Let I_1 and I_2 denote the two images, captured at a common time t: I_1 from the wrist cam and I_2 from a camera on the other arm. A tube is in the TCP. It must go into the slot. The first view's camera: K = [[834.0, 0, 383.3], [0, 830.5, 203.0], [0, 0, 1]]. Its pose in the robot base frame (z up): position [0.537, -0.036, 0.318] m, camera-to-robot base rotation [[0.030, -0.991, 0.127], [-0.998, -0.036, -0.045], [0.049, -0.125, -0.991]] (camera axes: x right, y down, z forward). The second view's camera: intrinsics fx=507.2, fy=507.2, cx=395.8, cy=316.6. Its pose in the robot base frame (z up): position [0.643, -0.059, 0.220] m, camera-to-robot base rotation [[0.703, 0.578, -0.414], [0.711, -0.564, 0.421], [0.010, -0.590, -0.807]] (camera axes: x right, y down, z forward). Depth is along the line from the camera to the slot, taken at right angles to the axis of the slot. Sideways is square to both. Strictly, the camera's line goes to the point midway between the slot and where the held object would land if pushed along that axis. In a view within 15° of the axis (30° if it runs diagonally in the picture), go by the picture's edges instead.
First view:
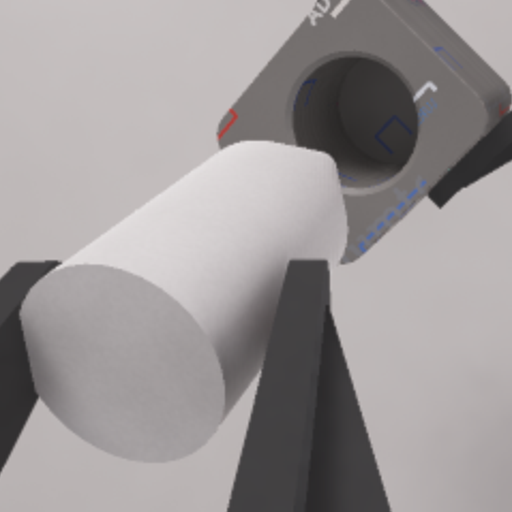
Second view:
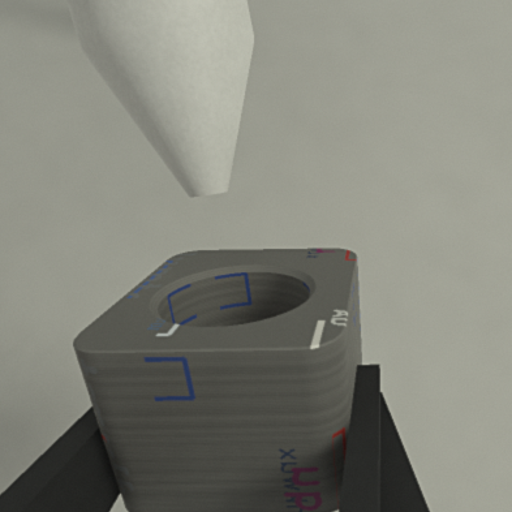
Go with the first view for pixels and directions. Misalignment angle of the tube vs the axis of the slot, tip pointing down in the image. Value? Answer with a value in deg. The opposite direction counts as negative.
-8
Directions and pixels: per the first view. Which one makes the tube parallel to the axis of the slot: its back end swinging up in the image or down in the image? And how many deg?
8° up
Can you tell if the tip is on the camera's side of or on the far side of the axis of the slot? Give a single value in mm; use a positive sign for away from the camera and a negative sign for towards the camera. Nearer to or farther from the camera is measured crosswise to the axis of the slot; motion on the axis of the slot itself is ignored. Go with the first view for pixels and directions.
3
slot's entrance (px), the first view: (352, 124)
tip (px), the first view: (319, 168)
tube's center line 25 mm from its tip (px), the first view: (270, 217)
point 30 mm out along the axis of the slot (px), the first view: (299, 146)
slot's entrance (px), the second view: (235, 291)
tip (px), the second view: (208, 194)
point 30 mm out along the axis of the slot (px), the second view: (210, 131)
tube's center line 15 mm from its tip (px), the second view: (188, 110)
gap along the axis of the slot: 18 mm
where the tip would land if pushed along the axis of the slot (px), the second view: (223, 282)
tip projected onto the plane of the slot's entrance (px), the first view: (349, 152)
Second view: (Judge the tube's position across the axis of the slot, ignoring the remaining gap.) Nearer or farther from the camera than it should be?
farther
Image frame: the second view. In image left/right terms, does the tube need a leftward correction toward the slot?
No
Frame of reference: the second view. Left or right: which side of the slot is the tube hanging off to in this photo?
left
